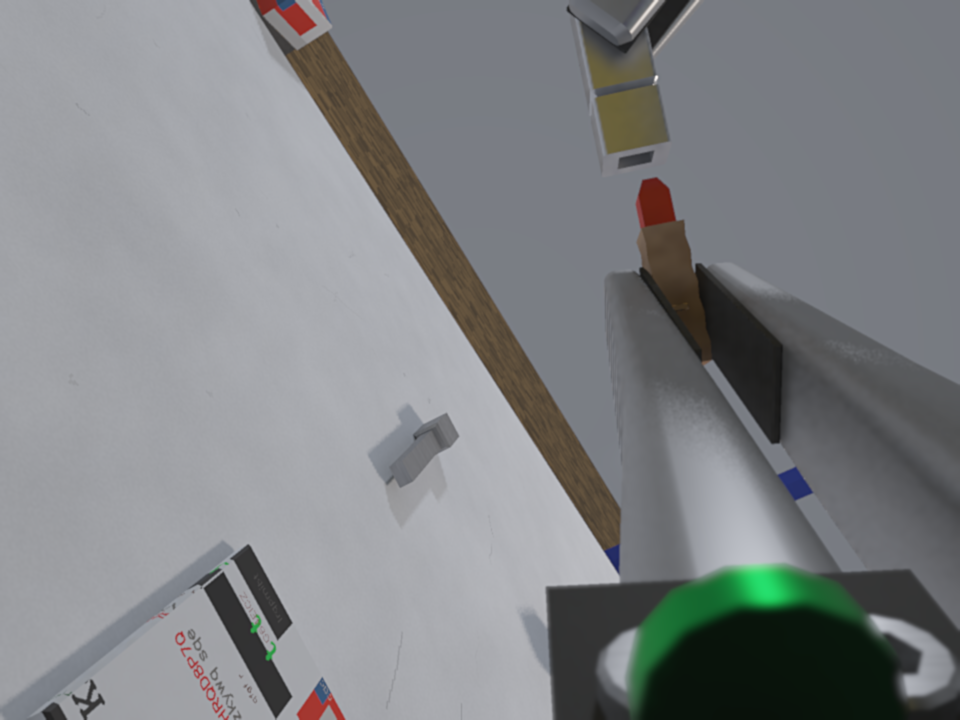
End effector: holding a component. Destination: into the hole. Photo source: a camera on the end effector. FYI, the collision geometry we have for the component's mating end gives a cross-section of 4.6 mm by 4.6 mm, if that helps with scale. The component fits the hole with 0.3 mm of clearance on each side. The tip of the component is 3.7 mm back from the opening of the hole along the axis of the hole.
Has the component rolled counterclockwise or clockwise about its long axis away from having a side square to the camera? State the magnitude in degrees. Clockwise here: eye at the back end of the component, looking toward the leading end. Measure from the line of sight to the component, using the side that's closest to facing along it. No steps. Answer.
9° clockwise
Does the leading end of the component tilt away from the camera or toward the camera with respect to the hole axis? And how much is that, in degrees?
0°
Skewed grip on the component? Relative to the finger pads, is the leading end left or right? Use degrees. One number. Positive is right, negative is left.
-7
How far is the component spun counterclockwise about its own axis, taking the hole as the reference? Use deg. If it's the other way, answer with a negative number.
-1
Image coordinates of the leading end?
[648, 180]
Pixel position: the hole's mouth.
[635, 160]
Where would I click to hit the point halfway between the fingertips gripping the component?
[670, 301]
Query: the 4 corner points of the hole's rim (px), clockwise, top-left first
[619, 157], [654, 150], [651, 162], [617, 169]
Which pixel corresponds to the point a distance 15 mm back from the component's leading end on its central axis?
[669, 277]
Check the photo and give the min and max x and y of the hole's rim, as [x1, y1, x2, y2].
[617, 150, 654, 169]
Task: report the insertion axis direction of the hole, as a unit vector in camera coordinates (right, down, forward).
[-0.18, -0.98, 0.13]
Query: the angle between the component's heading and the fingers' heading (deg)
65
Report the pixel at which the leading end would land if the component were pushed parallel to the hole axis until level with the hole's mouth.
[643, 156]
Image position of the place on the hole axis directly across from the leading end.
[640, 183]
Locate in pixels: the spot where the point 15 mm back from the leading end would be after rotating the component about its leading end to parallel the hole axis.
[669, 277]
